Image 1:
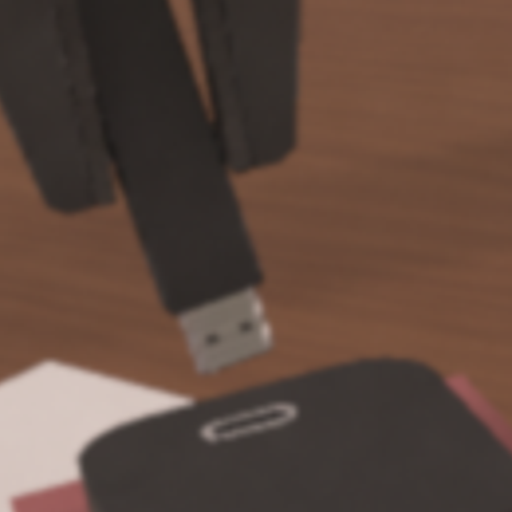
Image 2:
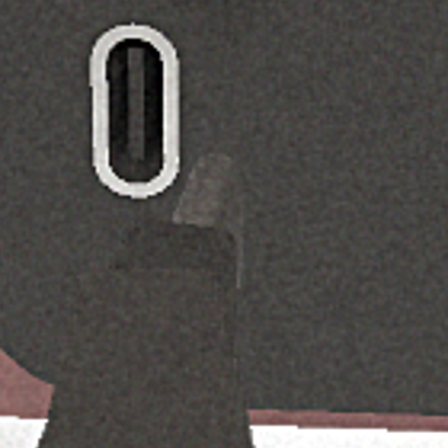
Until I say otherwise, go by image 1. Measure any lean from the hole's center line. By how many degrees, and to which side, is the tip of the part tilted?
7° to the right
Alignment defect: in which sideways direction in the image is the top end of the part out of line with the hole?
Left
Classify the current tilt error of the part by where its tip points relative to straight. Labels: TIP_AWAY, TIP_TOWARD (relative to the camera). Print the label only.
TIP_TOWARD
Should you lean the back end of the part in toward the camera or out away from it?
toward
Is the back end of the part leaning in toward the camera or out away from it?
away
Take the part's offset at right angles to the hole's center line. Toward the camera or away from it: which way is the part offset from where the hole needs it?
Toward
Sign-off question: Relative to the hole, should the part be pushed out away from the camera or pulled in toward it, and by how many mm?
Out away from the camera, 5.0 mm
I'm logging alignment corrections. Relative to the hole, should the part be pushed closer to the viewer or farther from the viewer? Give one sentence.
It should be pushed farther from the viewer.
